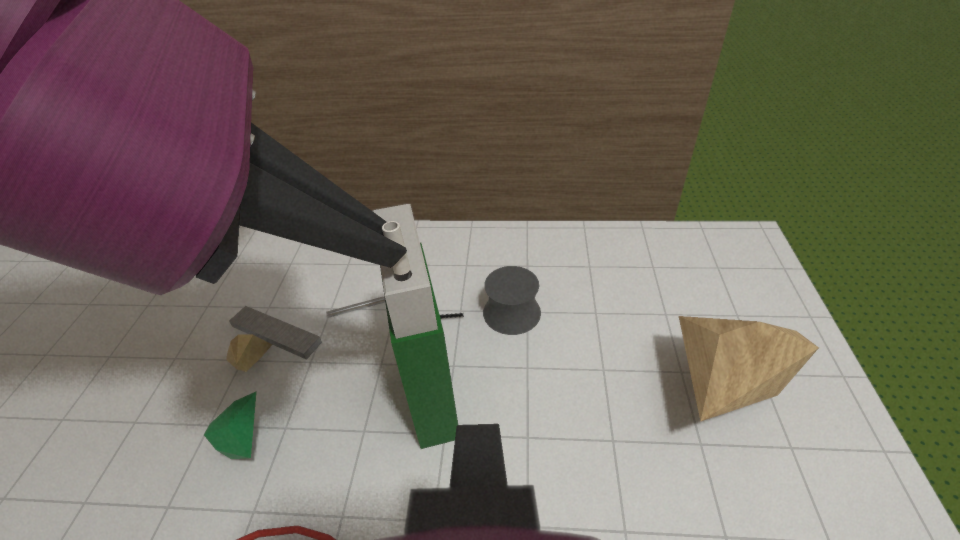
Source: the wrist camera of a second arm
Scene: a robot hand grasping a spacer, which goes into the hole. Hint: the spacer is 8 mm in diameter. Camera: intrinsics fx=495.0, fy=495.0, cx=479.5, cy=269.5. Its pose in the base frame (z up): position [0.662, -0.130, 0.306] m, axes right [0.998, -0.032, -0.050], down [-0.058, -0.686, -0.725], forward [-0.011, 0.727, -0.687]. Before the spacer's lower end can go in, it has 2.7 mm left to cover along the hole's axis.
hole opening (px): [402, 274]
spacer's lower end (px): [402, 269]
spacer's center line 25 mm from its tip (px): [391, 227]
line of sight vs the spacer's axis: 50°
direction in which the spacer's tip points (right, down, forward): [0.09, 0.74, 0.66]
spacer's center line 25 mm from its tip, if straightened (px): [393, 228]
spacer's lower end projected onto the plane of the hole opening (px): [402, 273]

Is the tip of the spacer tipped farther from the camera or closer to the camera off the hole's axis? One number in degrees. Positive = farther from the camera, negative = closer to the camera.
-2

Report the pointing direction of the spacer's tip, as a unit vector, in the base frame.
[0.04, -0.03, -1.00]

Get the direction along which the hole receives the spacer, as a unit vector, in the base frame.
[0.00, 0.00, -1.00]

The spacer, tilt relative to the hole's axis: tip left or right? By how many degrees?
right, 2°
